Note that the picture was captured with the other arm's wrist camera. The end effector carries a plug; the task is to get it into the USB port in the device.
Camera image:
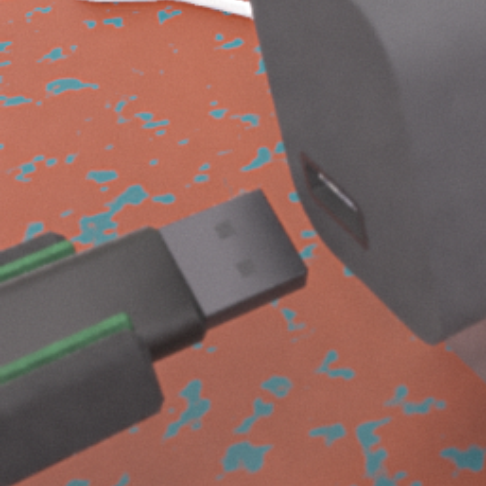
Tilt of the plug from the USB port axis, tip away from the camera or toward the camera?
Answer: toward

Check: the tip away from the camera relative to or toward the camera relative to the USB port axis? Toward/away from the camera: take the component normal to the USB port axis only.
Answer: away

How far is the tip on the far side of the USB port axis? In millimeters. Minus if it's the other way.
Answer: 8.3

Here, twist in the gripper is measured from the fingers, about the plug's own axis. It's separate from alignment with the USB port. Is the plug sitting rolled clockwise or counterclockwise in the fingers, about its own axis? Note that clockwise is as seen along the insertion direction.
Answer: clockwise

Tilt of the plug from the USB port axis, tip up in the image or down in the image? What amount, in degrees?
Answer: down, 1 deg

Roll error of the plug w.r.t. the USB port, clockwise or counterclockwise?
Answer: clockwise

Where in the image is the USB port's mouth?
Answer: (334, 200)

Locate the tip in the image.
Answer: (284, 236)

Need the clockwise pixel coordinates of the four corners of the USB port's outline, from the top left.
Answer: (304, 158), (357, 208), (364, 243), (312, 192)

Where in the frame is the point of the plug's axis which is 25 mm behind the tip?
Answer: (56, 333)

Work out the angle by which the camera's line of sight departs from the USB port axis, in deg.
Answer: 74 deg

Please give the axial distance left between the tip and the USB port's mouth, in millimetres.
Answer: 4.5 mm

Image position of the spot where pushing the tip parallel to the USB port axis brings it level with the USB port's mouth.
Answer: (320, 220)
